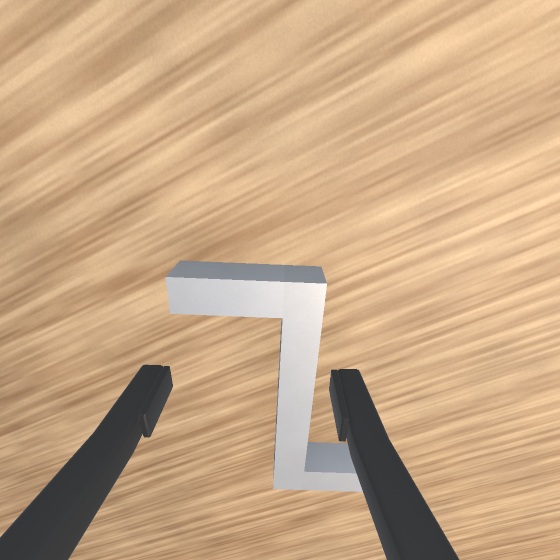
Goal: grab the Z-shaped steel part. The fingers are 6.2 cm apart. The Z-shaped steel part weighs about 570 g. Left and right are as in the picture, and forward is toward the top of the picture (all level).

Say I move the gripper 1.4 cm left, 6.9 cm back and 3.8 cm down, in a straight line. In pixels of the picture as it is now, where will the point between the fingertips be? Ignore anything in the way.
(237, 420)

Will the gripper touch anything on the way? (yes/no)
yes

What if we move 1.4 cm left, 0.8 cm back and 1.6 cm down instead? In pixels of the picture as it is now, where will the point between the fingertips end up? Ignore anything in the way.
(223, 365)

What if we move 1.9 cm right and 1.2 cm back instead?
(298, 401)
